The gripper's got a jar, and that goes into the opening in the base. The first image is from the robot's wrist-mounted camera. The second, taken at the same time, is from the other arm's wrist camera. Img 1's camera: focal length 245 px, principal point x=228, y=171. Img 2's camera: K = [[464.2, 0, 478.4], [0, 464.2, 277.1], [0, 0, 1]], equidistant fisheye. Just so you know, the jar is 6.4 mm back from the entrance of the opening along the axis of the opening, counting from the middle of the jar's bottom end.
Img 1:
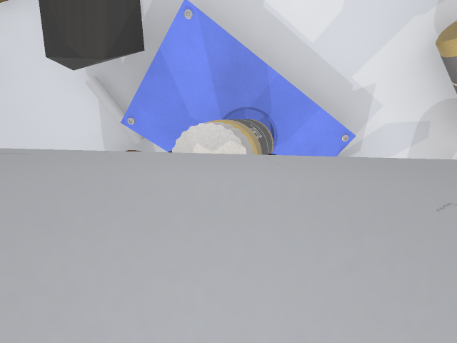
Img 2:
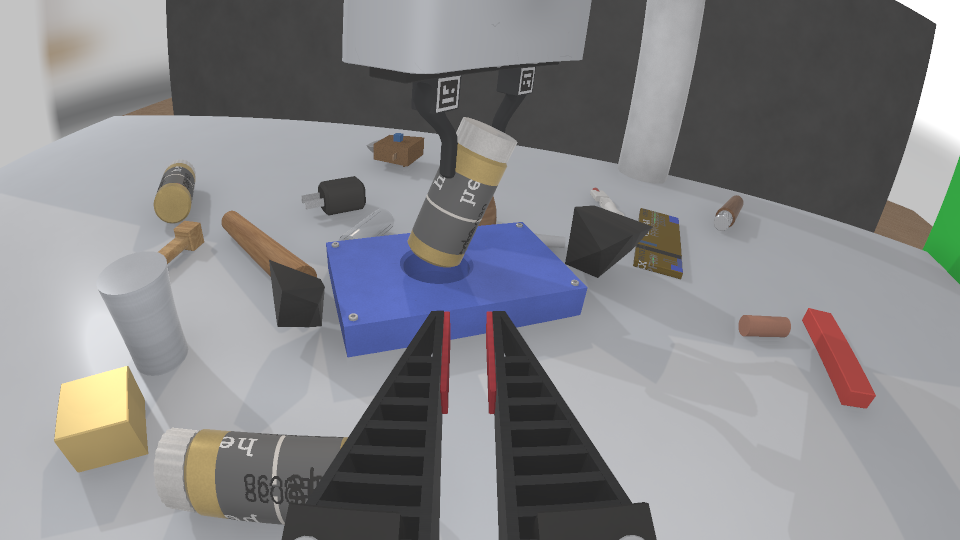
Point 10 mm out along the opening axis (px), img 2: x=437, y=248
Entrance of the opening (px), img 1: x=246, y=138
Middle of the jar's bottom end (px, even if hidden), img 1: x=249, y=144
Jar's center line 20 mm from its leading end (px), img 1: x=242, y=147
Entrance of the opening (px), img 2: x=436, y=263
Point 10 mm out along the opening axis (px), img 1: x=247, y=143
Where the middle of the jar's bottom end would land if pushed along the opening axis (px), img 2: x=432, y=263
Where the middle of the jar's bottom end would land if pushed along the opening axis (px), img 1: x=248, y=141

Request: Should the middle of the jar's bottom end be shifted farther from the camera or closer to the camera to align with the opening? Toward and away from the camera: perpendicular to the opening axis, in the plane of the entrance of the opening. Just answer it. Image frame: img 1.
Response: Closer

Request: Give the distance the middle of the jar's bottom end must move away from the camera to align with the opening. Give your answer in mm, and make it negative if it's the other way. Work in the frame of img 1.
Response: -2.2
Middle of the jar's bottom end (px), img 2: x=433, y=253

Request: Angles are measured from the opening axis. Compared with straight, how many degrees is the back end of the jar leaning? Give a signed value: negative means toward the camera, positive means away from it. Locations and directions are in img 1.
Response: -16°

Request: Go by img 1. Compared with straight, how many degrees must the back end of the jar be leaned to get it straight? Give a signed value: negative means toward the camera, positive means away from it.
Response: +16°

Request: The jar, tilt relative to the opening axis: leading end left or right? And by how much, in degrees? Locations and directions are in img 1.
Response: 12 degrees right

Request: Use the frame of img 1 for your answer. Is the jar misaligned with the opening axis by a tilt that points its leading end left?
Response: No
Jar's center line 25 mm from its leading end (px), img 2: x=450, y=215
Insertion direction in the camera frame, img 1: [0.00, -0.43, 0.90]

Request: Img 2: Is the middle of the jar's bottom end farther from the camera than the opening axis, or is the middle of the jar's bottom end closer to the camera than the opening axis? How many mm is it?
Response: 0.0 mm
